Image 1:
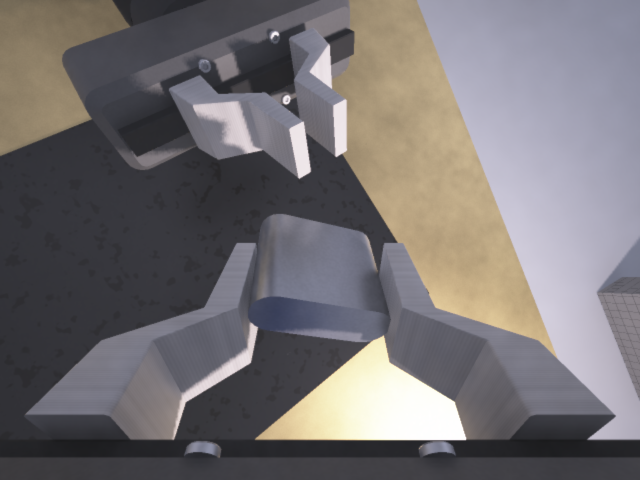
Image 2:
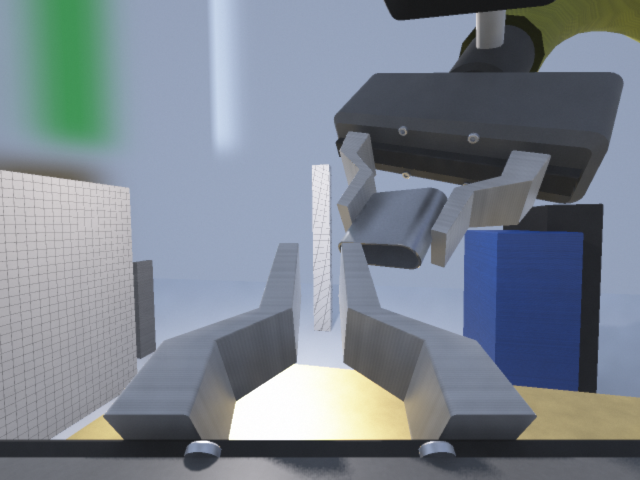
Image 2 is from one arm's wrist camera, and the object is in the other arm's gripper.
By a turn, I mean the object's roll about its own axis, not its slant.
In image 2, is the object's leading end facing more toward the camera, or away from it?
Toward
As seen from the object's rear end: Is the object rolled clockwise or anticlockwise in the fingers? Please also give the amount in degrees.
Clockwise, 18 degrees
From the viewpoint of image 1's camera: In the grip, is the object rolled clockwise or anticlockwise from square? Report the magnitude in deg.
Clockwise, 18 degrees
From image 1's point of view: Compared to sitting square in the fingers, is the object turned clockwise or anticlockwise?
Clockwise
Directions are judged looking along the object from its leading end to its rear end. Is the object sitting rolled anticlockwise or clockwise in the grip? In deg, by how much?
Anticlockwise, 18 degrees
